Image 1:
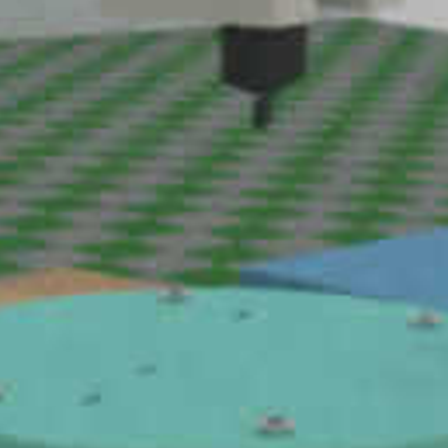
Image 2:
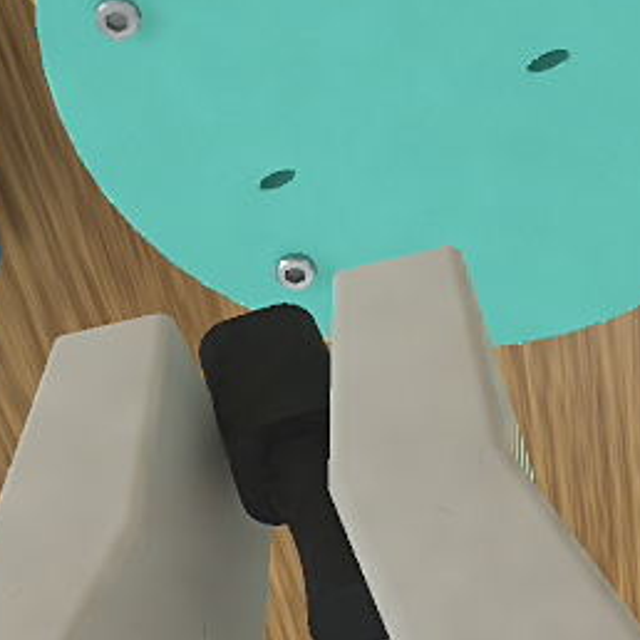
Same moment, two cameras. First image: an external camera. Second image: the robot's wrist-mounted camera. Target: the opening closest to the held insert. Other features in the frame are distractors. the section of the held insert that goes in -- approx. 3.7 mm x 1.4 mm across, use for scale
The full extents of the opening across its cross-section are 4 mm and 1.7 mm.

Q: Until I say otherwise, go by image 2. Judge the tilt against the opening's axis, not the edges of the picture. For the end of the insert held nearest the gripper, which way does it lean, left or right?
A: right
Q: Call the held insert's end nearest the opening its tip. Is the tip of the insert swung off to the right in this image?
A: No.
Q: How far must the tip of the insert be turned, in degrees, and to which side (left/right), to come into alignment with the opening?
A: 11 degrees, right
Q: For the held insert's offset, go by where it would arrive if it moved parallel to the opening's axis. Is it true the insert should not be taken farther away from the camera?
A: No
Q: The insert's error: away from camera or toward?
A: Toward the camera.
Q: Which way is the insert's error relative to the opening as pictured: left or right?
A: Left
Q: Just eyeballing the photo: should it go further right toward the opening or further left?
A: It should go further right.
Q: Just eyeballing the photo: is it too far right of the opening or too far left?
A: It's too far left.
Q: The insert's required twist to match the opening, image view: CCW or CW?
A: CCW
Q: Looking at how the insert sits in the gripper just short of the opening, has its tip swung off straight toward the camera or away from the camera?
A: Its tip has swung 16° away from the camera.
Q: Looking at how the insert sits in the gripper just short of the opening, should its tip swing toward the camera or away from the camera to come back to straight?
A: Its tip should swing 16° toward the camera.
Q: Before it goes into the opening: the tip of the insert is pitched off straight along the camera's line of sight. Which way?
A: Away from the lens
